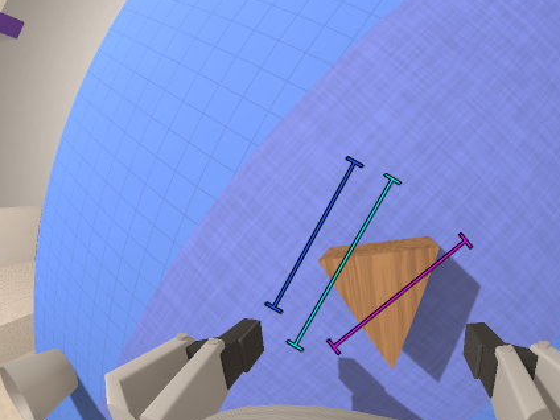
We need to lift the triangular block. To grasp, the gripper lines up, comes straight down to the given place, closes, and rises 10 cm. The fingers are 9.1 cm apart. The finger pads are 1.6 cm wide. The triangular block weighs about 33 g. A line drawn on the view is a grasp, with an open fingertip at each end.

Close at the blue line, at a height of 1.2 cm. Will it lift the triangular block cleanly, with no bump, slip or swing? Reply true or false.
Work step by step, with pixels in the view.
Open fingertips: [273, 307] and [354, 162]
Way in: clear.
Between the pads: nothing. They close 0.2 cm to the side of it.
Answer: false
